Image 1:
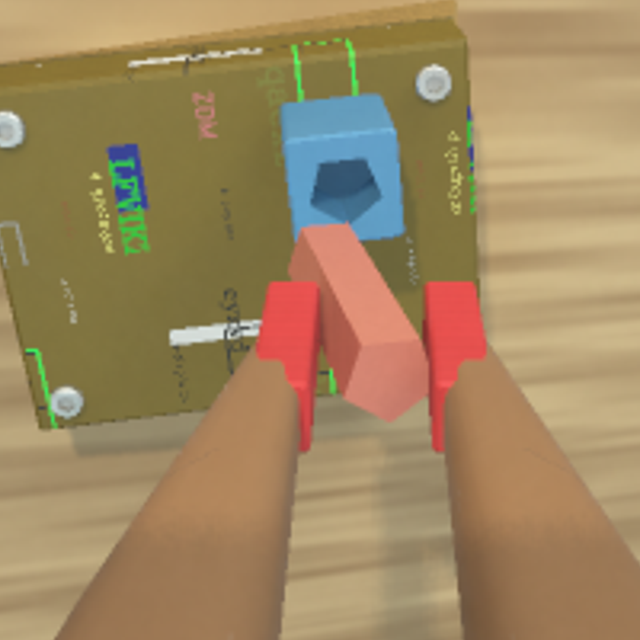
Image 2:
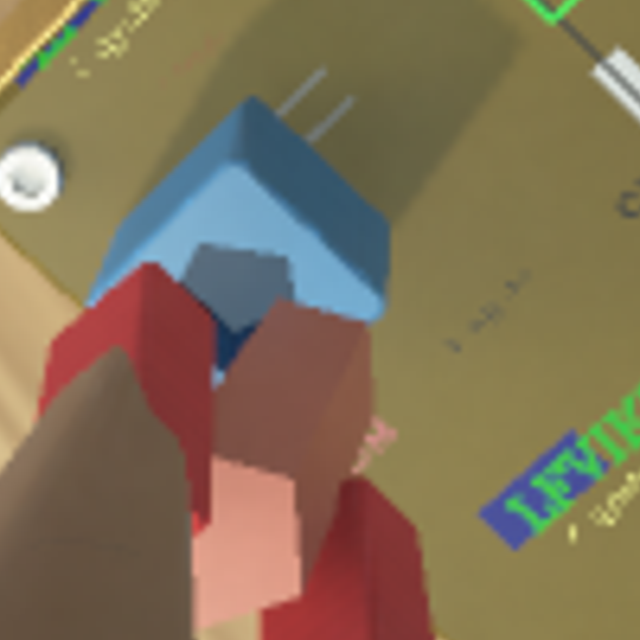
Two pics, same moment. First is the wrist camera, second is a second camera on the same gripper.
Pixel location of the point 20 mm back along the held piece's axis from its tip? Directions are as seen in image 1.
x=362, y=325
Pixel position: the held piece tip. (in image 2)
x=307, y=370
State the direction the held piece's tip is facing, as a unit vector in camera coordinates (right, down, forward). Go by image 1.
[-0.23, -0.38, 0.89]
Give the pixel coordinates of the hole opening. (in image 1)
x=345, y=190
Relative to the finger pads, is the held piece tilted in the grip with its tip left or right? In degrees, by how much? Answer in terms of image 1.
14° left
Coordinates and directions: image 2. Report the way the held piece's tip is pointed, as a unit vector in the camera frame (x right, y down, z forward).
[0.17, -0.25, 0.95]
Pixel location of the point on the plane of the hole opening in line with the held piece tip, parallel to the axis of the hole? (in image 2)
x=315, y=307
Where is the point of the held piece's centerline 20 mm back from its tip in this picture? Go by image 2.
x=256, y=465
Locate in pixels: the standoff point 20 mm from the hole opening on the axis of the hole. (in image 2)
x=210, y=416
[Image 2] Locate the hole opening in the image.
x=235, y=307
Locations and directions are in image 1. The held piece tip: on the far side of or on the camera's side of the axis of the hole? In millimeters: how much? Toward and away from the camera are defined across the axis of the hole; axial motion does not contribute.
3.4 mm to the far side
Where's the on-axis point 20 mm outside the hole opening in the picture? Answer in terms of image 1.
x=359, y=248
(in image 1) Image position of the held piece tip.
x=325, y=255
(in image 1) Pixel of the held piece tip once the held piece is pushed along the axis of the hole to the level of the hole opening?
x=319, y=220
